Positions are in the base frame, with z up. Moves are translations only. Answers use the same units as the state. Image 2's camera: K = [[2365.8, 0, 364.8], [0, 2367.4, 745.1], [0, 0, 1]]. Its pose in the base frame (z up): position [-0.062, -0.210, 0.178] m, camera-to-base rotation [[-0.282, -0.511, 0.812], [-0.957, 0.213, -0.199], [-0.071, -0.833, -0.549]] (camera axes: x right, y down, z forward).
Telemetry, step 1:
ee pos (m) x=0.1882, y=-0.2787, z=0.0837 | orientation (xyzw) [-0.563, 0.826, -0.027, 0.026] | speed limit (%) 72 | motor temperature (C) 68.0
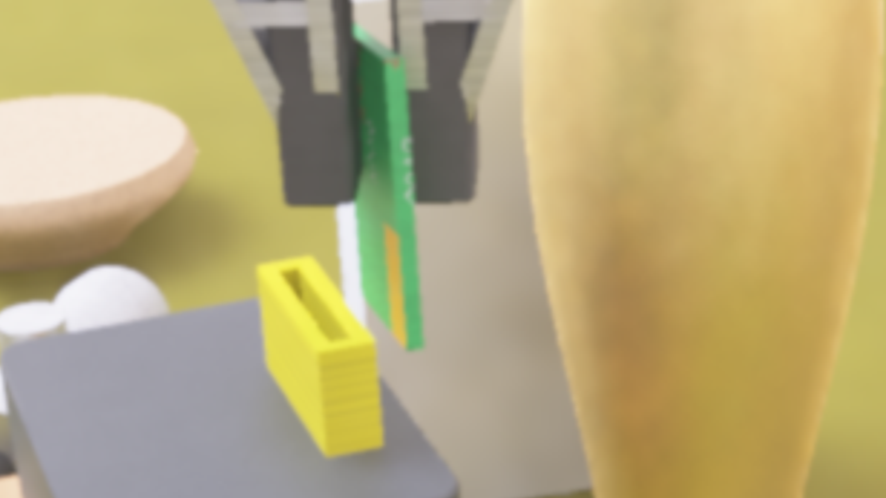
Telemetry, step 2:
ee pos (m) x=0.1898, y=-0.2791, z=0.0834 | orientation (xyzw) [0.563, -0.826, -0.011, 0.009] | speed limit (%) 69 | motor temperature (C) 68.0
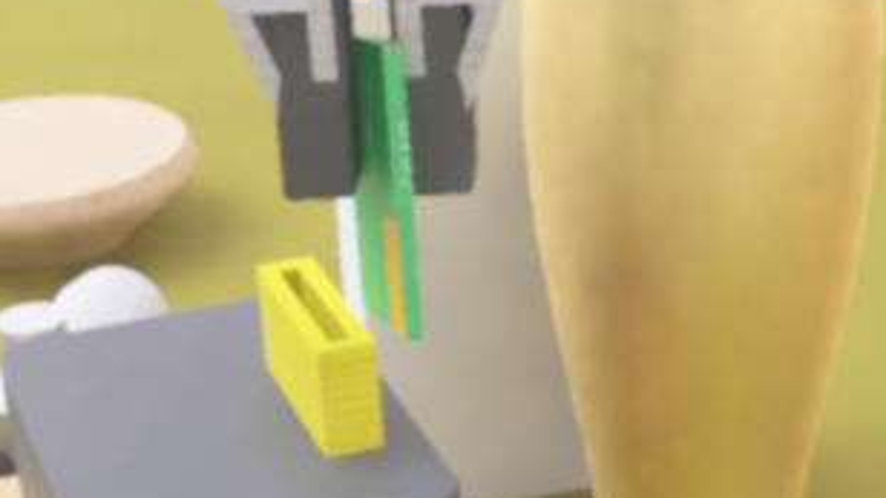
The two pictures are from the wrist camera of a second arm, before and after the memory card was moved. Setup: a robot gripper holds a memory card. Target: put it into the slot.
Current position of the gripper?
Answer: x=0.1898, y=-0.2791, z=0.0834

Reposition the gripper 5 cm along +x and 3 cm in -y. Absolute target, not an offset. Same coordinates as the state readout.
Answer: x=0.2398, y=-0.3091, z=0.0834
